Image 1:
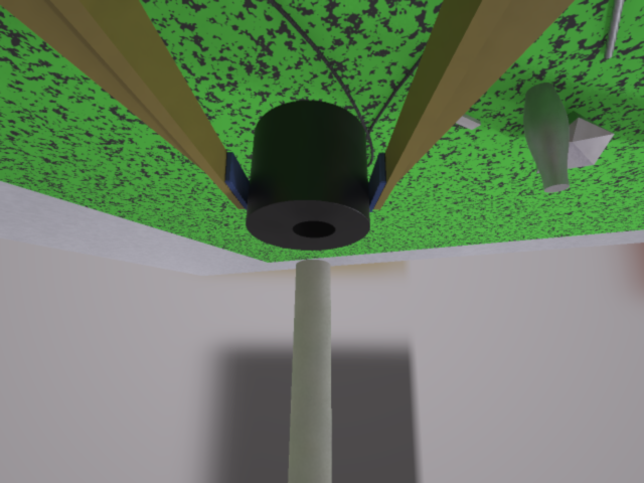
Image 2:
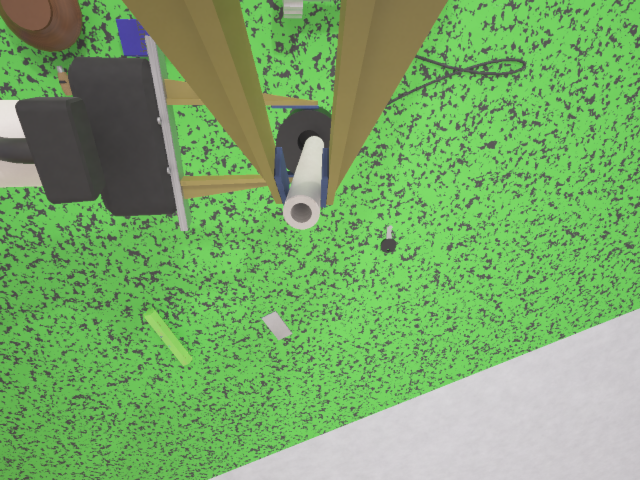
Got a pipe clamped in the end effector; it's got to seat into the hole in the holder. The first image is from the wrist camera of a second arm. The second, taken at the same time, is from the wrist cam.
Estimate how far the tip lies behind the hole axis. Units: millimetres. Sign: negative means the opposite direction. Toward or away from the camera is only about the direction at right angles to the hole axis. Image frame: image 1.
+4
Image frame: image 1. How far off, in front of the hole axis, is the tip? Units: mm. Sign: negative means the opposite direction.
-4
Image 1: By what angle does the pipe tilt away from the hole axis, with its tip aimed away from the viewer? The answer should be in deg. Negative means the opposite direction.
+1
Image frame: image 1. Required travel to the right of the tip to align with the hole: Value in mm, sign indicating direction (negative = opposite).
0
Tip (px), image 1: [313, 265]
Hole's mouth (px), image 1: [314, 229]
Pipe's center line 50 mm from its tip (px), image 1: [311, 406]
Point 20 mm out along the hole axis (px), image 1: [313, 278]
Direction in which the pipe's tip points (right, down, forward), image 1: [0.01, -0.92, 0.38]
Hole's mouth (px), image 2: [309, 142]
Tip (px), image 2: [314, 146]
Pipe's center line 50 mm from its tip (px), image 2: [310, 163]
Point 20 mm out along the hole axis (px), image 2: [308, 147]
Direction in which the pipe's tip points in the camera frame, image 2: [0.02, -0.45, 0.89]
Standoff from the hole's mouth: 13 mm
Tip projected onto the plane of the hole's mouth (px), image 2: [314, 142]
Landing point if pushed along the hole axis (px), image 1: [313, 233]
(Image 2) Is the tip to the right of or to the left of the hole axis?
Right
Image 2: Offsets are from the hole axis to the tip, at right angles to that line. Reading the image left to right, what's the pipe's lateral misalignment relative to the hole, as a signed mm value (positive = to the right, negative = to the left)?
+4 mm
